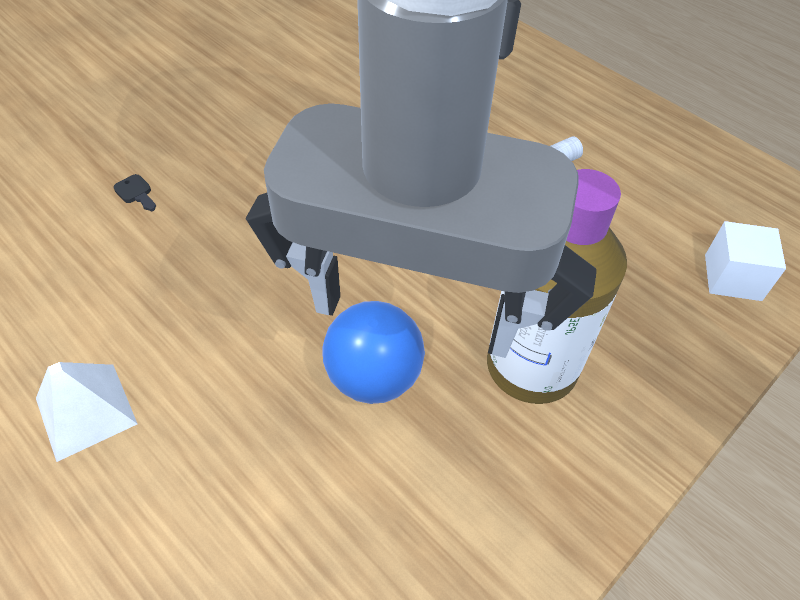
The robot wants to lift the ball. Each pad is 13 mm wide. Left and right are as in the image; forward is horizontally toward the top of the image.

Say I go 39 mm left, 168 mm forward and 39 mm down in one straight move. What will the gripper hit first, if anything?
Nothing
